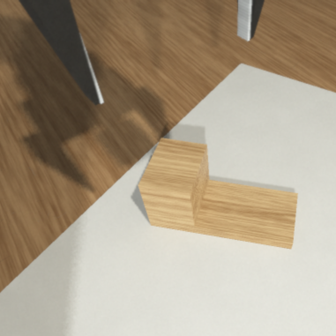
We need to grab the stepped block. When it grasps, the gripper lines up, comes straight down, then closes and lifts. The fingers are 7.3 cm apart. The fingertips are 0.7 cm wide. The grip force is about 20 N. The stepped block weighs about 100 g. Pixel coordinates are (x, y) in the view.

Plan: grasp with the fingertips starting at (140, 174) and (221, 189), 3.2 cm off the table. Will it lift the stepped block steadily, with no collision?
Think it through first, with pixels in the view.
Way in: clear.
The fingers overlap it by 2.2 cm from their tips.
Width at the pads: 4.1 cm
Once gripped, the pads press on it head-on.
Weight: about 100 g
Center of mass: (197, 193), 1.7 cm horizontally from the middle of where it's gripped
The pads can hold that.
Answer: Yes
